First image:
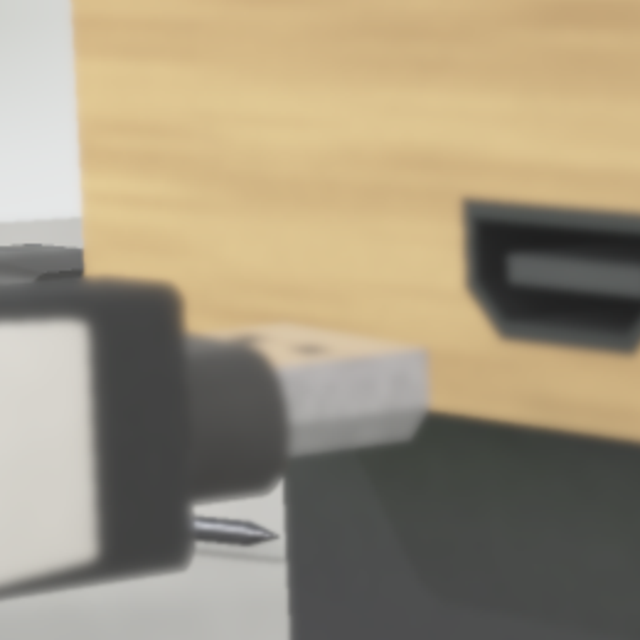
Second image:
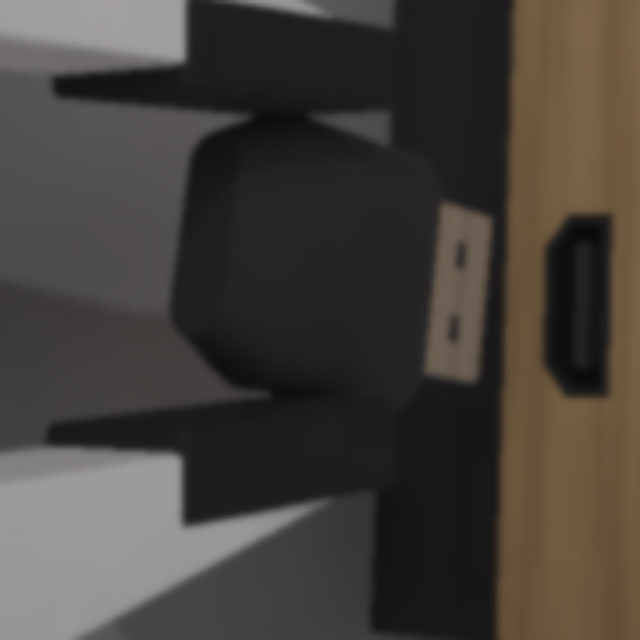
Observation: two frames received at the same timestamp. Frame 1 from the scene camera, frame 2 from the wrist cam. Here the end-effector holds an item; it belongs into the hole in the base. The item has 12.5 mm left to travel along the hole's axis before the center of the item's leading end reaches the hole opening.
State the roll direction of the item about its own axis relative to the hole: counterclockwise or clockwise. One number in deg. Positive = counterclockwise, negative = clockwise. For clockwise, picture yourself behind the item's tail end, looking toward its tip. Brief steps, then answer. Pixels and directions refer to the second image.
Across its tip, its midline runs from [456, 381] to [471, 219]
Matched to the hole, that would run from [456, 381] to [471, 219]
So it's rolled about 0°
Final answer: 0

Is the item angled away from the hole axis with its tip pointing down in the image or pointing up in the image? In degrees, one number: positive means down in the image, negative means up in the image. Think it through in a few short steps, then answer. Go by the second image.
Tip at [464, 299]
30 mm back along its center line: [227, 237]
If it were straight, that would be at [229, 283]
The difference has a component of 46.4 px up in the image
At about 14.03 px/mm, that's 46.4 / 14.03 = 3.3 mm
Its tail end leans asin(3.3 / 30) = 6° that way, so its tip points down in the image
Final answer: 6

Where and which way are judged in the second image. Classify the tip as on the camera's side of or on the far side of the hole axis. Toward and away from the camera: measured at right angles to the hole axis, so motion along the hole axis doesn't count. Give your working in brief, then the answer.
The second image: tip at [464, 299], hole at [577, 304]
The first image: tip at [361, 381], hole at [564, 276]
Let g be the gap along the axis, d the offset away from the second image's camera, and s the offset downward in the second image
s ≈ 0.2 mm
In the second image it looks 9.7 mm out along the axis: 0.51 g + 0.86 d = 9.7
In the first image it looks 10.3 mm out along the axis: 0.79 g + 0.11 d - 0.6 s = 10.3
Solving: g = 12.7 mm, d = 3.8 mm
Final answer: far side

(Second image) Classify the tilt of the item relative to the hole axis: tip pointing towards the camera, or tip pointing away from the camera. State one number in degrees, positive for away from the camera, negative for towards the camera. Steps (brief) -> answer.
If it were straight, the item would be seen about 34° from end-on
It's seen about 36° from end-on
Its tail end leans 36 - 34 = 2° away from the camera, so its tip points towards the camera
Final answer: -2
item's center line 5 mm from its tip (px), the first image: [268, 393]
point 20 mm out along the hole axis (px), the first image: [226, 314]
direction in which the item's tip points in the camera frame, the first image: [0.83, -0.13, 0.54]
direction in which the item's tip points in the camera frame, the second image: [0.50, 0.25, 0.83]
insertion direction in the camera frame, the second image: [0.49, 0.14, 0.86]
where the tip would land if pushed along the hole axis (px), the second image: [540, 304]
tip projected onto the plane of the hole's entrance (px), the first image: [566, 355]
